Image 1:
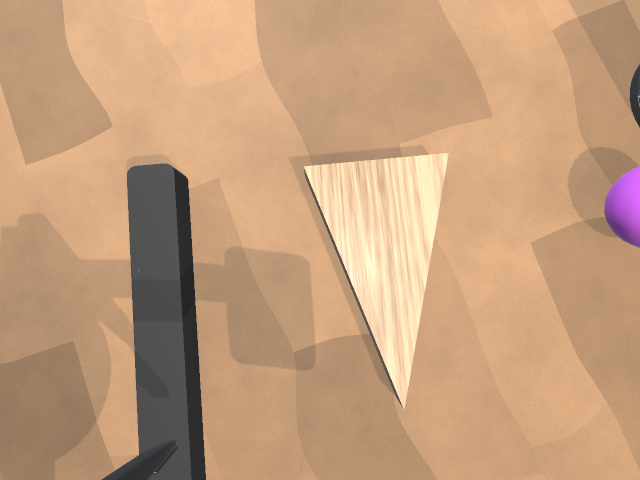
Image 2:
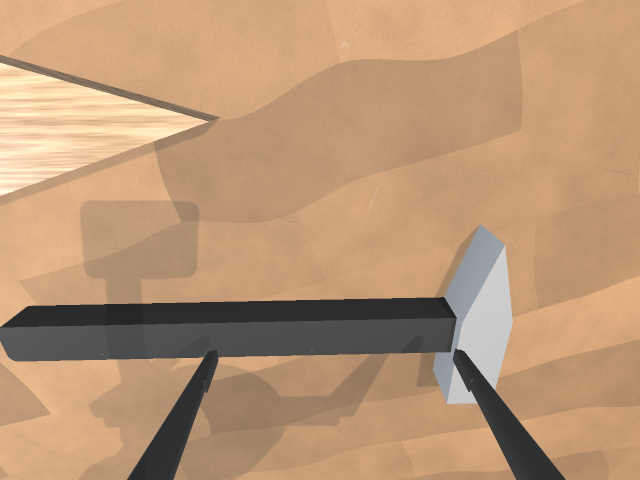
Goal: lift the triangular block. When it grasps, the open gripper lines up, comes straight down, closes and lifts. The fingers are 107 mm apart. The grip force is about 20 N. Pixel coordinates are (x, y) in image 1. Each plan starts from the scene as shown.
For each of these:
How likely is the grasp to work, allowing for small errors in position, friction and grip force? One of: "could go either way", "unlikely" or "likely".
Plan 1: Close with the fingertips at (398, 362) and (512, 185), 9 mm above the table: unlikely
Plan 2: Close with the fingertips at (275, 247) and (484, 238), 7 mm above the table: likely
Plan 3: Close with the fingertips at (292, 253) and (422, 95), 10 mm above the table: could go either way
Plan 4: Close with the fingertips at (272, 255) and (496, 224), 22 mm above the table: unlikely
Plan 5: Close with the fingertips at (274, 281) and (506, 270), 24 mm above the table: unlikely
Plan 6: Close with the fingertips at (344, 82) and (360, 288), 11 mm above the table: unlikely
